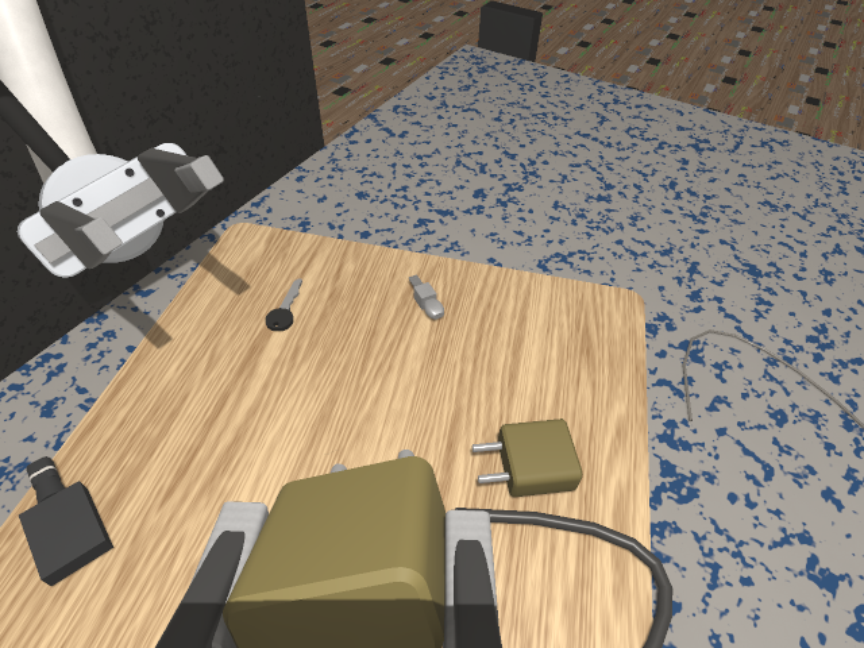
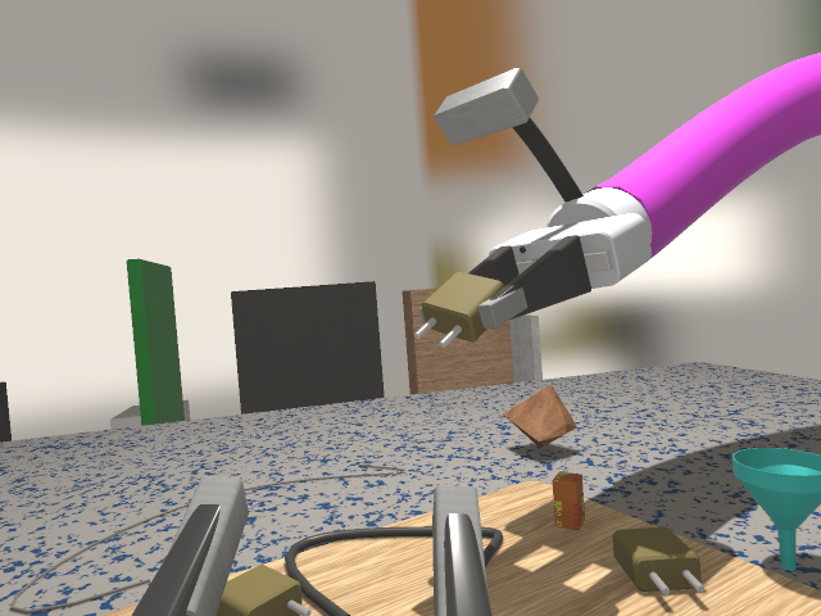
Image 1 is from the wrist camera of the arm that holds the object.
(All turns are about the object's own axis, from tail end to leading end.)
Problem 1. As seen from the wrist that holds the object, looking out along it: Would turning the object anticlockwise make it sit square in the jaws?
No
